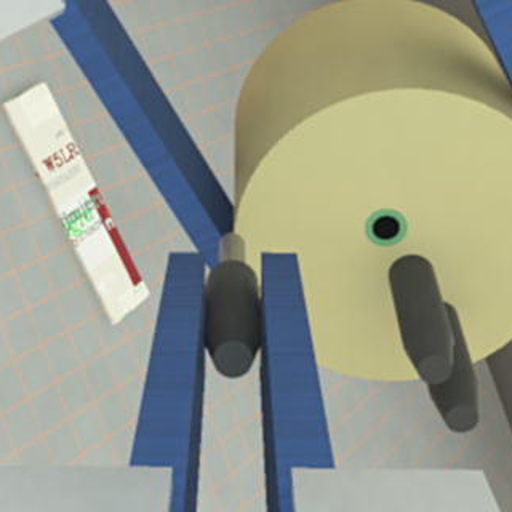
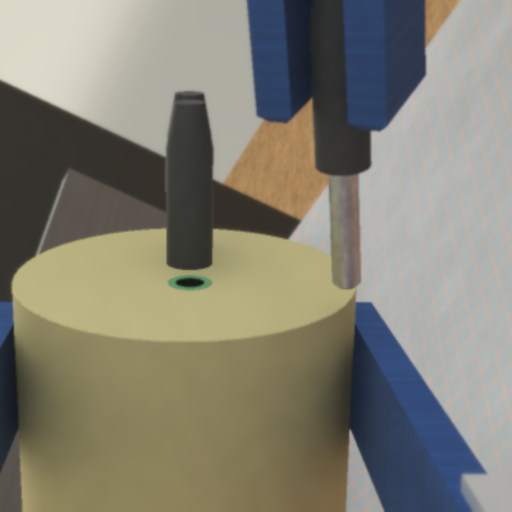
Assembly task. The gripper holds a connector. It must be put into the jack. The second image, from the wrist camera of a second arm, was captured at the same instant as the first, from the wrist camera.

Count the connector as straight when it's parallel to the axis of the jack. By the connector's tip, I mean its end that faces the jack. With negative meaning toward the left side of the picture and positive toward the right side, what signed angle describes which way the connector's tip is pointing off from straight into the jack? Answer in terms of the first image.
-2°
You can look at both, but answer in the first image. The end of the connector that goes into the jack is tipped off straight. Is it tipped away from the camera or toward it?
away
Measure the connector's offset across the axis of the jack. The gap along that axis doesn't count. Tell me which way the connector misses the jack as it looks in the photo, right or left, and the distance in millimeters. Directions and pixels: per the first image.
Left, 23.9 millimeters
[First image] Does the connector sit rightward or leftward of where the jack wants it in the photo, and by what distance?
Leftward, 23.9 mm
